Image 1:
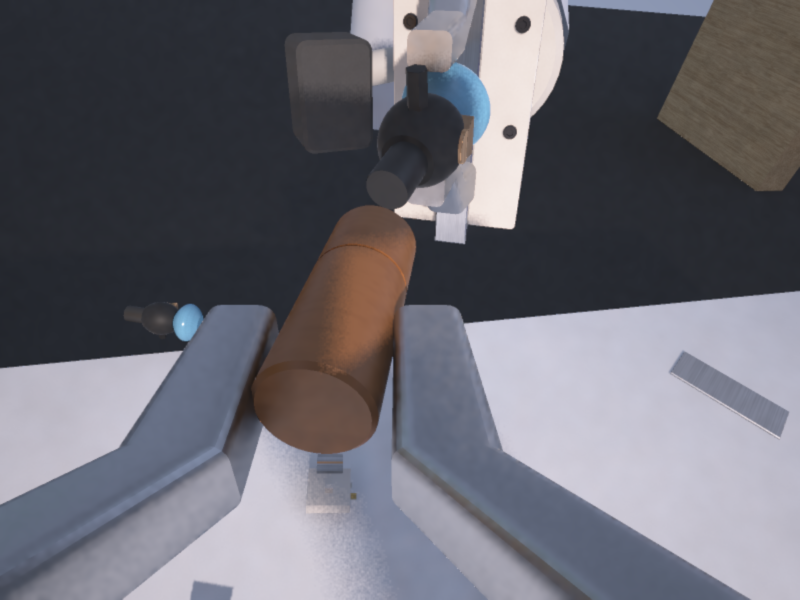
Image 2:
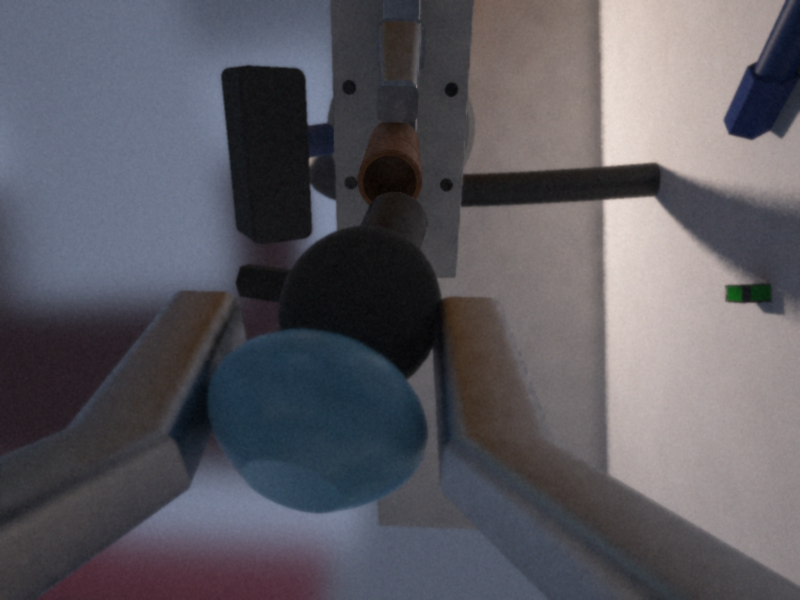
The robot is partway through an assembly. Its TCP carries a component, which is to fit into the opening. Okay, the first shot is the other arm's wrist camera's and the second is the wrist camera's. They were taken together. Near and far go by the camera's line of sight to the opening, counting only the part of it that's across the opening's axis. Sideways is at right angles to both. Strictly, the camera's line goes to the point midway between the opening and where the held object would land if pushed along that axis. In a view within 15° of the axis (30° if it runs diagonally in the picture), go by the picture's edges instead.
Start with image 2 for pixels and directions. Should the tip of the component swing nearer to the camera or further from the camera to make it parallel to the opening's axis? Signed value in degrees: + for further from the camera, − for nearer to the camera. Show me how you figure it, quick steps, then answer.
Tip at (398, 217)
30 mm back along its center line: (346, 348)
If it were straight, that would be at (393, 304)
The difference has a component of 54.8 px further from the camera
At about 6.87 px/mm, that's 54.8 / 6.87 = 8.0 mm
Its back end leans asin(8.0 / 30) = 15° that way, so its tip points nearer to the camera
Final answer: 15
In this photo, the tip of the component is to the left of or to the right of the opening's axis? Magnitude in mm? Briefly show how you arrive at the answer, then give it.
Tip at (398, 217), opening at (389, 182)
Gap along the axis ≈ 29.0 mm
Pushed straight in, it lands at (400, 172)
Its miss has a component of 9.8 px to the right
Scale that way ≈ 4.52 px/mm
Offset = 9.8 / 4.52 = 2.2 mm
Final answer: 2.2 mm right
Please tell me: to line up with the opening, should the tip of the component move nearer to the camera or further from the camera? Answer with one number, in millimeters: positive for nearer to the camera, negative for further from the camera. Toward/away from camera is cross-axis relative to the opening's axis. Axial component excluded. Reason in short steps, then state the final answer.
Image 2: tip at (398, 217), opening at (389, 182)
Image 1: tip at (386, 190), opening at (374, 243)
Let g be the gap along the axis, d the offset away from image 2's camera, and s the offset to the right in image 2
s ≈ 2.2 mm
In image 2 it looks 5.6 mm out along the axis: 0.28 g + 0.96 d - 0.03 s = 5.6
In image 1 it looks 11.9 mm out along the axis: 0.5 g + 0.34 d - 0.8 s = 11.9
Solving: g = 29.1 mm, d = -2.6 mm
Final answer: -2.6
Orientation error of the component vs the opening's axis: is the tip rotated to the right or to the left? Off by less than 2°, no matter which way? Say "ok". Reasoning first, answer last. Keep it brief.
Tip at (398, 217)
30 mm back along its center line: (346, 348)
If it were straight, that would be at (393, 304)
The difference has a component of 44.0 px to the left
At about 8.12 px/mm, that's 44.0 / 8.12 = 5.4 mm
Its back end leans asin(5.4 / 30) = 10° that way, so its tip points to the right
Final answer: right
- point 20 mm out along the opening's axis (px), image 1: (391, 197)
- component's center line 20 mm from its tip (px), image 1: (418, 146)
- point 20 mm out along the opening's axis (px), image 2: (386, 212)
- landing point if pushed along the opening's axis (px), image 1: (361, 254)
